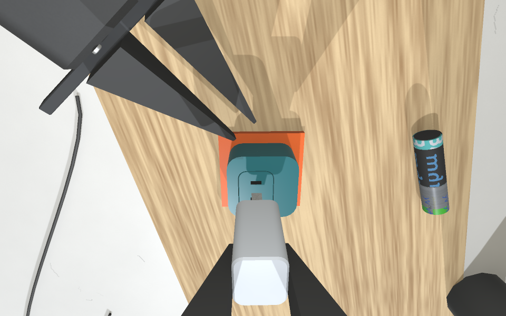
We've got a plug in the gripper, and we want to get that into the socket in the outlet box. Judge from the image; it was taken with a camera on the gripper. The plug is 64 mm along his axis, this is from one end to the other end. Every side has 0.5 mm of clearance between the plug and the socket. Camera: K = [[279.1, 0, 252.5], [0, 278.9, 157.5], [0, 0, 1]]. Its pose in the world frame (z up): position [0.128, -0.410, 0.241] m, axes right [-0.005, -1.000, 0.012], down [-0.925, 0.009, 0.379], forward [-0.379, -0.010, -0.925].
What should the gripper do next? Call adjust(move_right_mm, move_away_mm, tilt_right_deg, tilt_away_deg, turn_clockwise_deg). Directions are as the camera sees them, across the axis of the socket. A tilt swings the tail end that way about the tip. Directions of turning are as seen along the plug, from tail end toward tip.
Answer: adjust(0.0, 0.3, 0, 0, 0)
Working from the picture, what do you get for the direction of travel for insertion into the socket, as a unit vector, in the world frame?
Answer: [0.00, 0.00, -1.00]
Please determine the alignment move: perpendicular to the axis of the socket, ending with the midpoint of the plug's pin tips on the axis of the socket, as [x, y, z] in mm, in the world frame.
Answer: [-0.3, 0.0, 0.0]
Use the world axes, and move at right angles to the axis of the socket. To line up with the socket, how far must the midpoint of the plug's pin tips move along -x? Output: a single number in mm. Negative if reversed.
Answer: 0
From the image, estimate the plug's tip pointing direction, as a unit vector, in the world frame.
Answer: [0.00, 0.00, -1.00]
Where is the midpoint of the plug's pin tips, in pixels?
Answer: (256, 202)
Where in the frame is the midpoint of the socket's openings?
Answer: (256, 191)
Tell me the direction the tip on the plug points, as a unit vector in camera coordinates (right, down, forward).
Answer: [-0.01, -0.38, 0.93]
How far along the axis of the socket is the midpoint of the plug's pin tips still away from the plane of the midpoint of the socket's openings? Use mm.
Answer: 16 mm
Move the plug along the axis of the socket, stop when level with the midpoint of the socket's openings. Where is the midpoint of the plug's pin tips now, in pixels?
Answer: (256, 190)
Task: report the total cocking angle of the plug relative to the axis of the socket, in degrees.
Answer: 0
